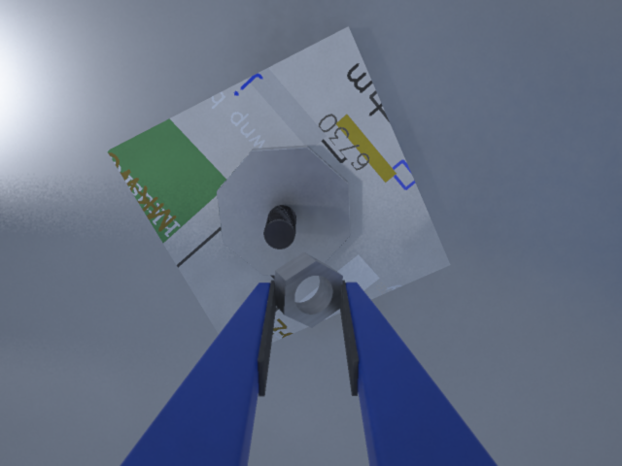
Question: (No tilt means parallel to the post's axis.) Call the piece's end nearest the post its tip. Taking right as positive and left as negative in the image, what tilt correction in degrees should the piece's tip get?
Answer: 22°
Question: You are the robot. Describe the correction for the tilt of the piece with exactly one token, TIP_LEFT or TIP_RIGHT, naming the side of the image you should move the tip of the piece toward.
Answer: TIP_RIGHT
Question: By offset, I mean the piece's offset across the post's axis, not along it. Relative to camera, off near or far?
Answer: Far
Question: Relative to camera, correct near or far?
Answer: Near
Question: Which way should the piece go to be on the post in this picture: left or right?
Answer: left
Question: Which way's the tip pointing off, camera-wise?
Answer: Away from the camera.
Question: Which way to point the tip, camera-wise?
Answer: Toward the camera.
